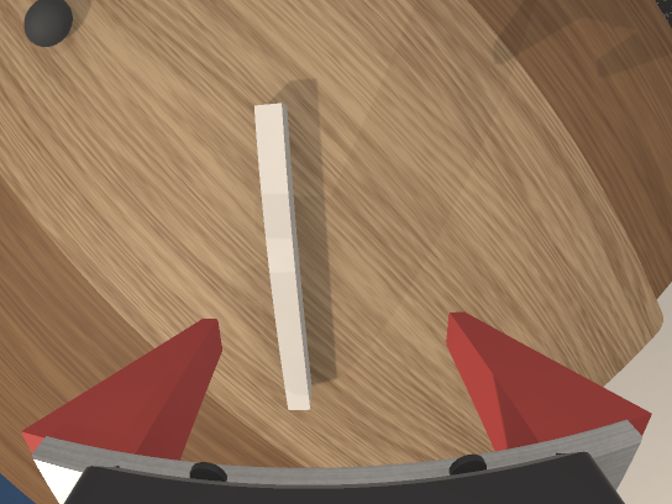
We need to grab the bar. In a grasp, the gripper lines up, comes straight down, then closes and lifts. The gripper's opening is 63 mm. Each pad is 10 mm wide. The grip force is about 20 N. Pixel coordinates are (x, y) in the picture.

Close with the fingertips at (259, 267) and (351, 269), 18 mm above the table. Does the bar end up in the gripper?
Yes
